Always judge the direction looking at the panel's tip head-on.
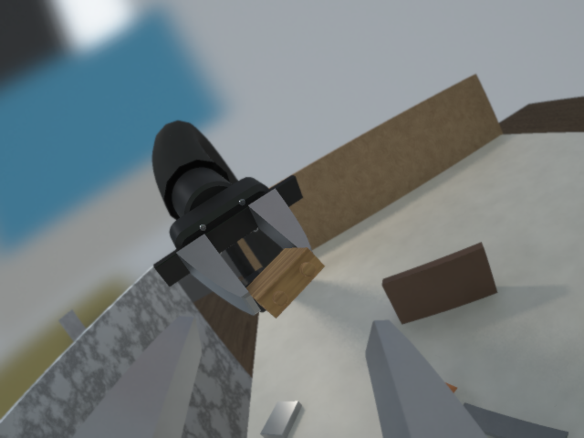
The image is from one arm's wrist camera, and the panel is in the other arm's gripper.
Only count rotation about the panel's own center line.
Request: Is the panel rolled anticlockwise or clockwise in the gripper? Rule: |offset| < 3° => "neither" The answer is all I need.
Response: anticlockwise

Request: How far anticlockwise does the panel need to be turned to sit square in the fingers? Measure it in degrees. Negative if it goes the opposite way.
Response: -11
